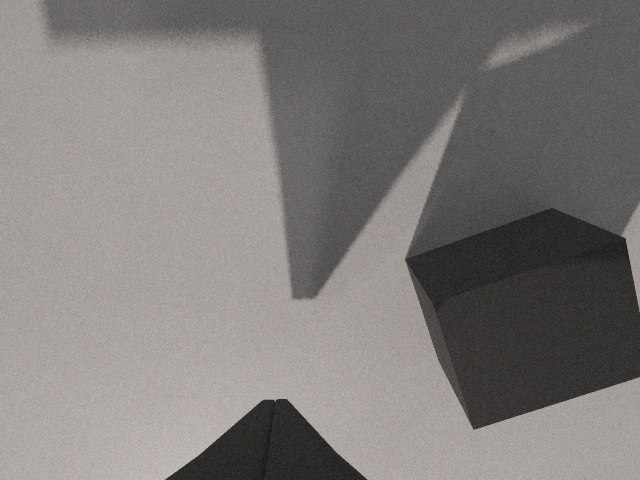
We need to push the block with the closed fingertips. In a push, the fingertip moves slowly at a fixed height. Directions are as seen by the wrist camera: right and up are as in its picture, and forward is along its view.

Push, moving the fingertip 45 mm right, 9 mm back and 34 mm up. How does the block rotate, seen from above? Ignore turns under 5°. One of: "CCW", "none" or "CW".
CW
